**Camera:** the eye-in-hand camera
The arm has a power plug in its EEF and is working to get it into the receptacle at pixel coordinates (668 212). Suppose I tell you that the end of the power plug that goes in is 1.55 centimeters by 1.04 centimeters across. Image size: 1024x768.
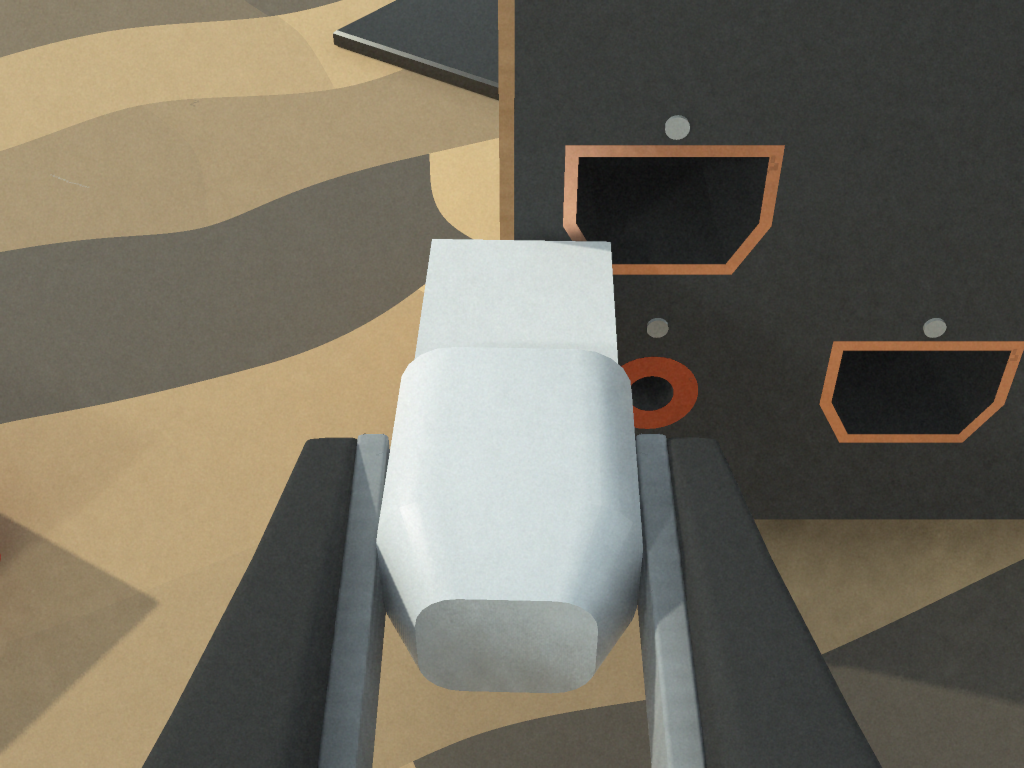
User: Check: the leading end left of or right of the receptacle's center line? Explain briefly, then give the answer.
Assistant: Leading end at (520, 287), receptacle at (668, 212)
Gap along the axis ≈ 0.4 mm
Pushed straight in, it lands at (520, 284)
Its miss has a component of 153.6 px left
Scale that way ≈ 11.41 px/mm
Offset = 153.6 / 11.41 = 13.5 mm
So: left
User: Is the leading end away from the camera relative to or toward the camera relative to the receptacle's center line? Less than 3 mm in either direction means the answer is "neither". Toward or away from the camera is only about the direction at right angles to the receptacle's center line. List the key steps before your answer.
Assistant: Leading end at (520, 287), receptacle at (668, 212)
Gap along the axis ≈ 0.4 mm
Pushed straight in, it lands at (520, 284)
Its miss has a component of 57.4 px away from the camera
Scale that way ≈ 9.49 px/mm
Offset = 57.4 / 9.49 = 6.0 mm
So: away
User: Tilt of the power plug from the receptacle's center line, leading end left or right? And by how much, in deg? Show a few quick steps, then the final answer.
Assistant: Leading end at (520, 287)
30 mm back along its center line: (510, 536)
If it were straight, that would be at (523, 535)
The difference has a component of 12.5 px left
At about 14.14 px/mm, that's 12.5 / 14.14 = 0.9 mm
Its tail end leans asin(0.9 / 30) = 2° that way, so its leading end points right
So: 2° right
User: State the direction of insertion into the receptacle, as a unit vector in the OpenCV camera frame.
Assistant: [0.00, -0.65, 0.76]
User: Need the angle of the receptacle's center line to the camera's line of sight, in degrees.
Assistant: 33
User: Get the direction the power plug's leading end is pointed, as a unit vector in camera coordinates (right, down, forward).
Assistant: [0.03, -0.65, 0.76]
